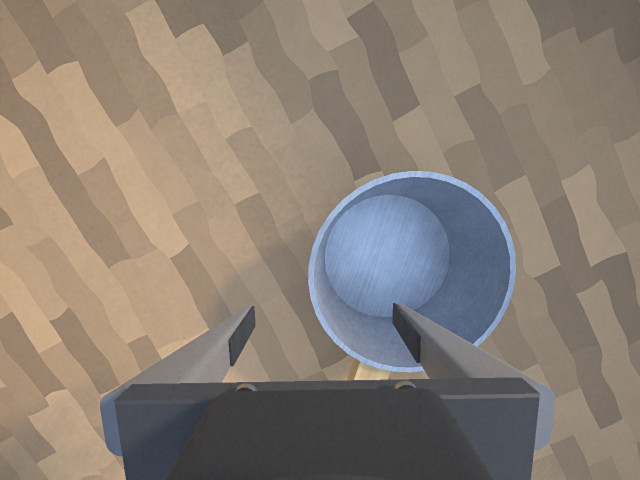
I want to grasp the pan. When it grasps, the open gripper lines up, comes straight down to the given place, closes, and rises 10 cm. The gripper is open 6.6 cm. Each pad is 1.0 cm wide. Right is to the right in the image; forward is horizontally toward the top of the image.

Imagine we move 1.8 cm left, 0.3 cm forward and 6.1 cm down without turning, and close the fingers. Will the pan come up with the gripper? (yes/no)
yes

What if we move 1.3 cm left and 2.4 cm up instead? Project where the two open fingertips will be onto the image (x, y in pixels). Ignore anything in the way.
(204, 343) and (376, 339)

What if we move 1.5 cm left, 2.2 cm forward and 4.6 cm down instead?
(249, 252) and (350, 250)

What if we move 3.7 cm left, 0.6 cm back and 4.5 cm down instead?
(218, 294) and (317, 292)

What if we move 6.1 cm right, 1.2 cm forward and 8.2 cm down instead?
(357, 257) and (439, 255)
